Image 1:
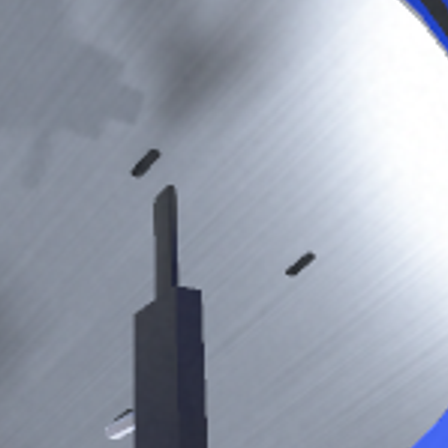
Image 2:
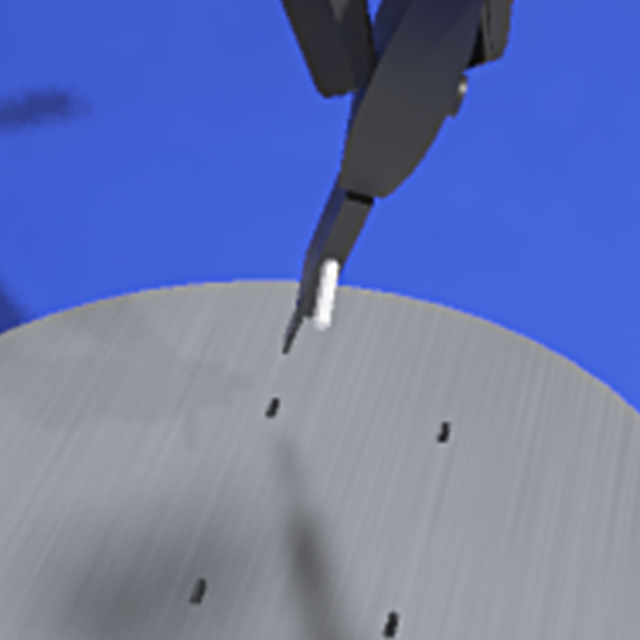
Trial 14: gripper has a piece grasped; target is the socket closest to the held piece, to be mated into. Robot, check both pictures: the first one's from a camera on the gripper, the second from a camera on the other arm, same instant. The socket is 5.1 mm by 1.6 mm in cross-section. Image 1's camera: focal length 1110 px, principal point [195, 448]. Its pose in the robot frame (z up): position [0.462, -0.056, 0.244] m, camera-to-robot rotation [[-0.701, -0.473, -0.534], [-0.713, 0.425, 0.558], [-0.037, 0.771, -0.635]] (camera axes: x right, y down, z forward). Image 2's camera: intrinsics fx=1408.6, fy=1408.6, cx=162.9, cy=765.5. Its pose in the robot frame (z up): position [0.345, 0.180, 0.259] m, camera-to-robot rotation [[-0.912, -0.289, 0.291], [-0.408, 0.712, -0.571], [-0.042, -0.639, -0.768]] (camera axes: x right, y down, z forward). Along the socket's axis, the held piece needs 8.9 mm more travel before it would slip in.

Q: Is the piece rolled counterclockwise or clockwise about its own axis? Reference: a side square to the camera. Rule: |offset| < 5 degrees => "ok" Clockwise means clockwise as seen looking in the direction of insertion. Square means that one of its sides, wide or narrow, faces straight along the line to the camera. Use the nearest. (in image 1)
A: clockwise
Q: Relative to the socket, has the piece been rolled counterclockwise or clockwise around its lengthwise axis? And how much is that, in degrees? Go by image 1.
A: 8 degrees counterclockwise
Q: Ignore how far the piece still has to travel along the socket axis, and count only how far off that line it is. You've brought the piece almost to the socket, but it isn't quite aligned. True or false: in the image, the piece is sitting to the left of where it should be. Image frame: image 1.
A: False
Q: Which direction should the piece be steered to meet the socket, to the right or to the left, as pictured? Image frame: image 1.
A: It should be steered to the left.
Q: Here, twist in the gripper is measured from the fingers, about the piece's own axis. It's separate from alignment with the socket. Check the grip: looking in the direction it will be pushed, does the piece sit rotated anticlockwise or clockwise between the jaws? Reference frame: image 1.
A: It sits rotated clockwise between the jaws.
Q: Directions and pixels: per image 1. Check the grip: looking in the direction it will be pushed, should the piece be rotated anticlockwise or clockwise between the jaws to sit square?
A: It should be rotated anticlockwise between the jaws.
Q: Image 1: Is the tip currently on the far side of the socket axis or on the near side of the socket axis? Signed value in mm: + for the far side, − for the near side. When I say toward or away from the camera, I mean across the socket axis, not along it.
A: -2.8
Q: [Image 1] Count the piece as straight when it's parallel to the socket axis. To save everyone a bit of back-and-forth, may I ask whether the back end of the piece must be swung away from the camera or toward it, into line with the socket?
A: Toward
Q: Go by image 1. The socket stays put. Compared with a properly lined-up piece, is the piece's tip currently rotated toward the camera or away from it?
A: The tip is rotated 25° toward the camera.
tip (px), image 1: [164, 191]
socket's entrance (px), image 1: [145, 163]
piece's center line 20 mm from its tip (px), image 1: [167, 349]
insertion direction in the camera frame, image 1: [0.04, -0.77, 0.64]
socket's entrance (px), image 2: [273, 407]
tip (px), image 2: [285, 344]
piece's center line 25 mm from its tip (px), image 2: [333, 237]
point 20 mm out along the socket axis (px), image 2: [275, 290]
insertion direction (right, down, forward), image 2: [0.04, 0.64, 0.77]
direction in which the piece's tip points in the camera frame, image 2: [-0.17, 0.29, 0.94]
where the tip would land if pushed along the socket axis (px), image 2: [284, 394]
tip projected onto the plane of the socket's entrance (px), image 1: [168, 147]
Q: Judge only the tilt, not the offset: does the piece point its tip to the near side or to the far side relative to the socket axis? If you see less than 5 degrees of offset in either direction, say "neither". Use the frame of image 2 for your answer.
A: far side
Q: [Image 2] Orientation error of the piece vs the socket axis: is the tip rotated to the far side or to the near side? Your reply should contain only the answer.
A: far side
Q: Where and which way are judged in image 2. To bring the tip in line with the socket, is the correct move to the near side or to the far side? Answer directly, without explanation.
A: near side
